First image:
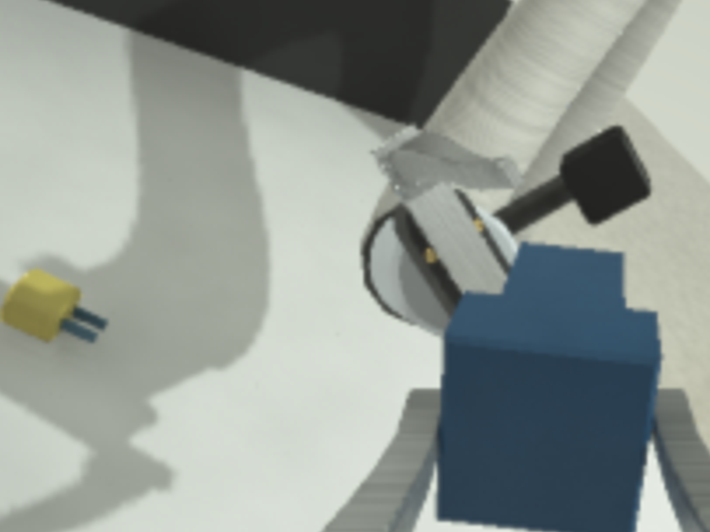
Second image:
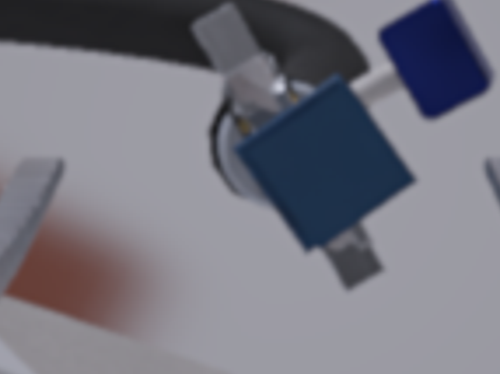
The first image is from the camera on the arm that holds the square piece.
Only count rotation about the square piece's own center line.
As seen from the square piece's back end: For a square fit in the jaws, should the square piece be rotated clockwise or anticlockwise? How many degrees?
anticlockwise, 5.1 degrees
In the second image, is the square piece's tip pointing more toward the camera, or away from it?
toward
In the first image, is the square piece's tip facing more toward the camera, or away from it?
away
